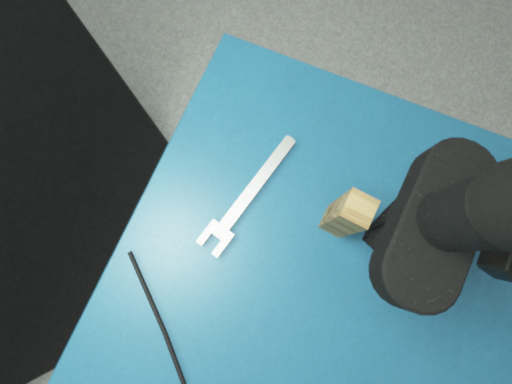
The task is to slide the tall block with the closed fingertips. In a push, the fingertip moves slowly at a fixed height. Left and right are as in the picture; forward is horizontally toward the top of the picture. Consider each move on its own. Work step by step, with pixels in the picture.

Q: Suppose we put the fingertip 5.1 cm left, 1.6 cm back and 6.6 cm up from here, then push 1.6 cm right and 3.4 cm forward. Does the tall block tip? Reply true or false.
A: Center of mass: (344, 215)
Path: (340, 249) to (356, 210)
The push is 8.4 cm up, and the edge of the base is 1.4 cm past the center of mass.
Tipping takes table friction over about 0.2, and most tables have more.
Answer: true

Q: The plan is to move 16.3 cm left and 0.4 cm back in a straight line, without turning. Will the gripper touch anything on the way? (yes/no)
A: Path of the gripper's tip: (370, 236) to (219, 240)
Height above the table: 1.8 cm to 1.8 cm
After 1.5 cm, a finger hits the tall block at (367, 229).
Answer: yes

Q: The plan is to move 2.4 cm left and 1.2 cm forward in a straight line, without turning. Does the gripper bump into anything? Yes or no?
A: Path of the gripper's tip: (370, 236) to (347, 225)
Height above the table: 1.8 cm to 1.8 cm
After 1.3 cm, a finger hits the tall block at (371, 219).
Answer: Yes
